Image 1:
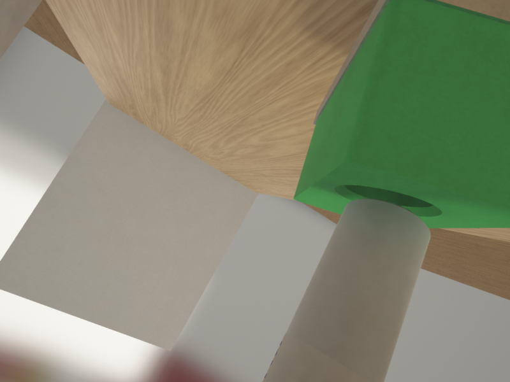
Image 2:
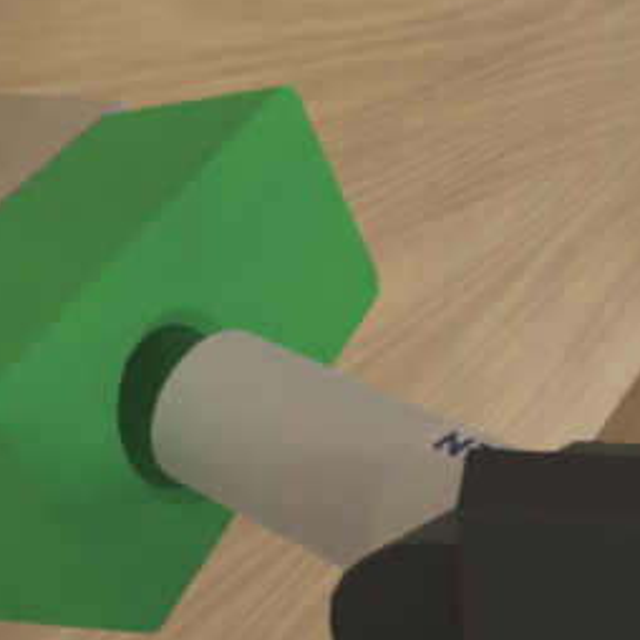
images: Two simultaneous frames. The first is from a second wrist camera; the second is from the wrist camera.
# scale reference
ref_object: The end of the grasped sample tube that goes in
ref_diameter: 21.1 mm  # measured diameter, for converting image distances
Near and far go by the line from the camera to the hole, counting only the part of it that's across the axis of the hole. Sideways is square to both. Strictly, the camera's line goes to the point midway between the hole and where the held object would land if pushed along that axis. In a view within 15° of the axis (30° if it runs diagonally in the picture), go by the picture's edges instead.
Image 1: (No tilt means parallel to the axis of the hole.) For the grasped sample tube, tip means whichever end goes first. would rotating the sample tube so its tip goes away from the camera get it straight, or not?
no

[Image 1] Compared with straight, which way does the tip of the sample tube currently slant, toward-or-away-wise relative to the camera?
Away from the camera

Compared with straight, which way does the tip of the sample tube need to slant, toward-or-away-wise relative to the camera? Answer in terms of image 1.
Toward the camera

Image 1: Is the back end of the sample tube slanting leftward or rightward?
It slants leftward.

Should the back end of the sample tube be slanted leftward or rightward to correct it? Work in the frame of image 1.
It should be slanted rightward.

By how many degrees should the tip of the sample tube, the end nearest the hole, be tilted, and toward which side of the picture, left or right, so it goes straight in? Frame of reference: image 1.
6° to the left

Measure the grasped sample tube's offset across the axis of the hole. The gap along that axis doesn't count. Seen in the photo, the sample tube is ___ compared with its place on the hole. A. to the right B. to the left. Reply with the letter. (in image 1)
A

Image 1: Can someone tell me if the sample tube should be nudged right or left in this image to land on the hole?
It should be nudged left.

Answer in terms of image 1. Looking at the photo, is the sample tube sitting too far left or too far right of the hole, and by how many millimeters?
Too far right, 1.5 mm
